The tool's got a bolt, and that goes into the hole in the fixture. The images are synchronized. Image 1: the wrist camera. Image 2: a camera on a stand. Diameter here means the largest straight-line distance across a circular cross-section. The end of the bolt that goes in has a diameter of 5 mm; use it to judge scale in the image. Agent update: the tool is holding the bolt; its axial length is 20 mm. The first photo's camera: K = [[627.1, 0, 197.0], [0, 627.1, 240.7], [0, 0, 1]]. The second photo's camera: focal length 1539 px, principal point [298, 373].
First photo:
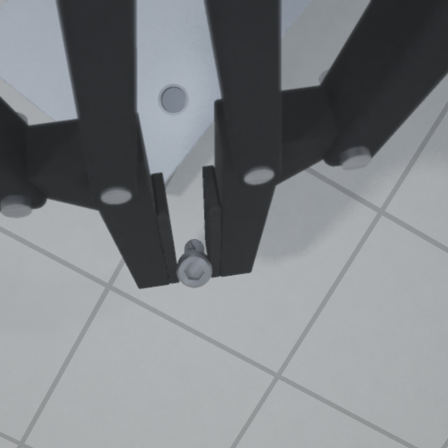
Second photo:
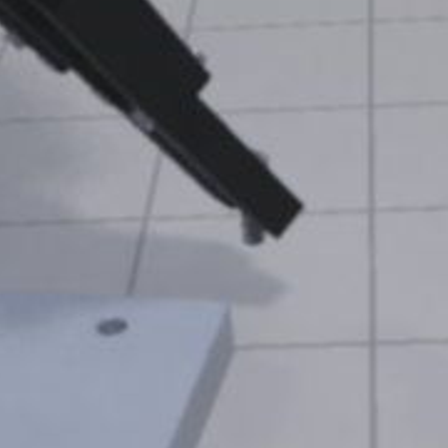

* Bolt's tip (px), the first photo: [194, 248]
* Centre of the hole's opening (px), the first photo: [173, 99]
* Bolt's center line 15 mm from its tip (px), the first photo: [194, 264]
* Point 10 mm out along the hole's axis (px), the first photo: [172, 99]
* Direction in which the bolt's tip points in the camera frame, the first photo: [0.00, -0.24, 0.97]
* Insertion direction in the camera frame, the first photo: [-0.02, -0.21, 0.98]
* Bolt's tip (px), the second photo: [253, 240]
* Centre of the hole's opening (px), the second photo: [111, 324]
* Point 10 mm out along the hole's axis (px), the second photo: [105, 284]
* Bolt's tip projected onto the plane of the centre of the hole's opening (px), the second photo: [256, 262]
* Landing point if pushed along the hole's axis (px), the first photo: [194, 243]

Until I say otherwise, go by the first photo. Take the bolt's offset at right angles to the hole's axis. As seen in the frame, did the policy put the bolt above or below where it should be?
Below

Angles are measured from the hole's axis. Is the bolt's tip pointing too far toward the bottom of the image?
No

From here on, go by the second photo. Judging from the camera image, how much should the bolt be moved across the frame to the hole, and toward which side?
32 mm toward the left
